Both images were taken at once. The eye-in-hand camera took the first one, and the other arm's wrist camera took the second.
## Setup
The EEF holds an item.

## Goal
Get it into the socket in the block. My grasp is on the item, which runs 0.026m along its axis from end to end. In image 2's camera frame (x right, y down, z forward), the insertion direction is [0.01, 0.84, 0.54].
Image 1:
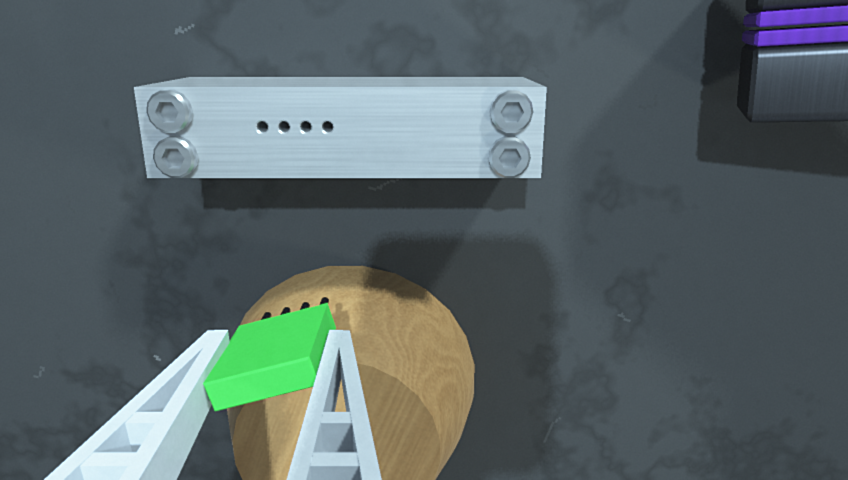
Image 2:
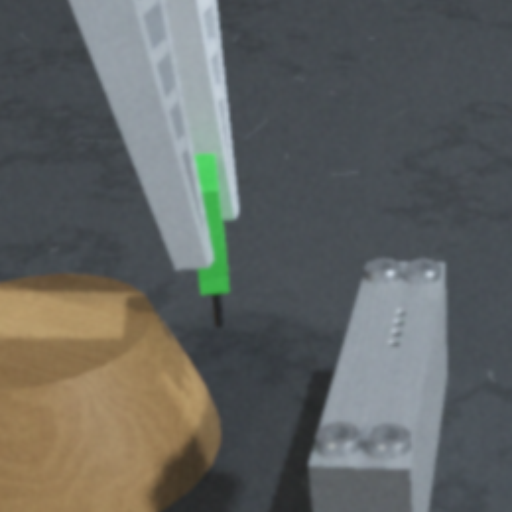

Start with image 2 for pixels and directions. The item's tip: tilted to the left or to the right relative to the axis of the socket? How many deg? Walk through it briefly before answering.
Tip at (218, 310)
20 mm back along its center line: (205, 203)
If it were straight, that would be at (203, 202)
The difference has a component of 2.2 px to the right
At about 6.25 px/mm, that's 2.2 / 6.25 = 0.4 mm
Its tail end leans asin(0.4 / 20) = 1° that way, so its tip points to the left
Answer: left, 1°
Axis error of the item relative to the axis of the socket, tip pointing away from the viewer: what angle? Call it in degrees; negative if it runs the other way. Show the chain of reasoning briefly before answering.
If it were straight, the item would be seen about 62° from end-on
It's seen about 61° from end-on
Its tail end leans 62 - 61 = 1° toward the viewer, so its tip points away from the viewer
Answer: +1
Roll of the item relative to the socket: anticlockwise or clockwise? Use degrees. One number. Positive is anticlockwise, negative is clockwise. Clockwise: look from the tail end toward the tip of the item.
+15
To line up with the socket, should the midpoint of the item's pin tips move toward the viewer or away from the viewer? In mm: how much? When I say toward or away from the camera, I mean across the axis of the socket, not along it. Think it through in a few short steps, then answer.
Image 2: tip at (218, 310), socket at (397, 328)
Image 1: tip at (296, 307), socket at (294, 126)
Let g be the gap along the axis, d the offset away from image 2's camera, and s the offset to the right in image 2
s ≈ -30.0 mm
In image 2 it looks 4.3 mm out along the axis: 0.87 g + 0.49 d + 0.04 s = 4.3
In image 1 it looks 18.5 mm out along the axis: 0.25 g + 0.9 d - 0.36 s = 18.5
Solving: g = 1.8 mm, d = 8.1 mm
Answer: toward, 8.1 mm
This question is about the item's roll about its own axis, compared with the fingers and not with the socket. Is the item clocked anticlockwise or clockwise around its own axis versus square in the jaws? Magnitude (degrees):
anticlockwise, 15°
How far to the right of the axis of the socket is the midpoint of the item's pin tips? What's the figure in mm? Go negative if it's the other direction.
-30.0
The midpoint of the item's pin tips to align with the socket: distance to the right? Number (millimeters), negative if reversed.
+30.0
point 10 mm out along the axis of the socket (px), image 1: (280, 136)
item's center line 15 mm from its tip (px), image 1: (277, 348)
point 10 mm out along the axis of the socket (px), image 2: (395, 275)
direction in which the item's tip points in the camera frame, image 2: [-0.01, 0.83, 0.56]
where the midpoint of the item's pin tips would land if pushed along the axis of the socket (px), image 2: (219, 319)
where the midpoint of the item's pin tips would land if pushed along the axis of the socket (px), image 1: (298, 303)
